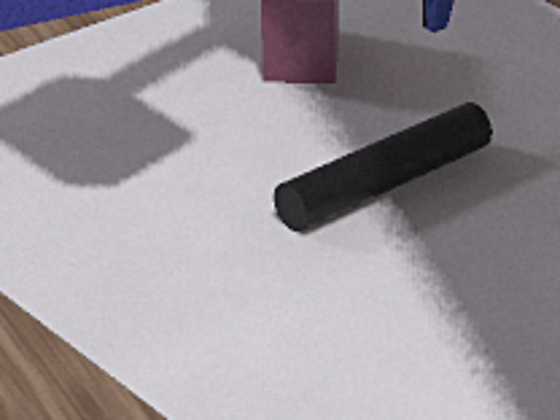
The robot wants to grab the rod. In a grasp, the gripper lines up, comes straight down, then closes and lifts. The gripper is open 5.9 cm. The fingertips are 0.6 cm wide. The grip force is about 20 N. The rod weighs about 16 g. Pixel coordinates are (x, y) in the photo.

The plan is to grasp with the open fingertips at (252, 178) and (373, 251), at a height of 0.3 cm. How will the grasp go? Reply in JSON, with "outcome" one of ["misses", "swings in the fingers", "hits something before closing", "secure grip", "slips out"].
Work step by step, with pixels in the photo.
Way in: clear.
The fingers overlap it by 1.4 cm from their tips.
Width at the pads: 1.5 cm
Once gripped, the pads press on it head-on.
Weight: about 16 g
Center of mass: (386, 164), 3.3 cm horizontally from the middle of where it's gripped
The pads can hold that.
Answer: {"outcome": "secure grip"}
